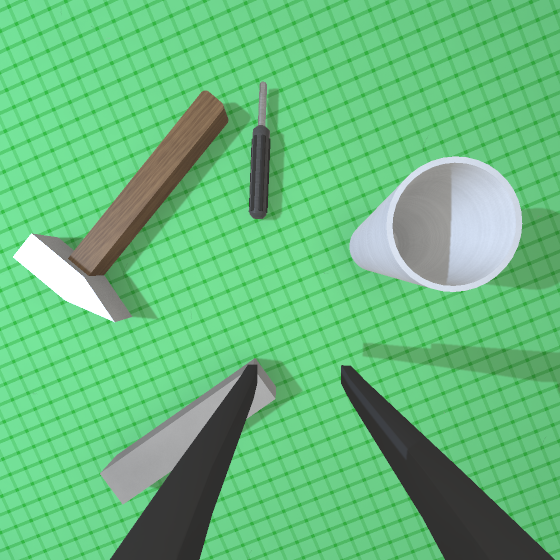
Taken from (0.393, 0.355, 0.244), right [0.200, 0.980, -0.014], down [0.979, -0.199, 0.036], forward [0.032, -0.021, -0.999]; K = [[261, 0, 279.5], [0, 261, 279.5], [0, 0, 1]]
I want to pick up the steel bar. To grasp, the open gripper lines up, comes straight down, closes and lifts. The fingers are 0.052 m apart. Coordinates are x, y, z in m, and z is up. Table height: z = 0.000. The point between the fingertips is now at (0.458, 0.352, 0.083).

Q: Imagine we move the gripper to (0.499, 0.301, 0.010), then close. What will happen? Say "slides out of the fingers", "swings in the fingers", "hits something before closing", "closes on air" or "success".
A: hits something before closing
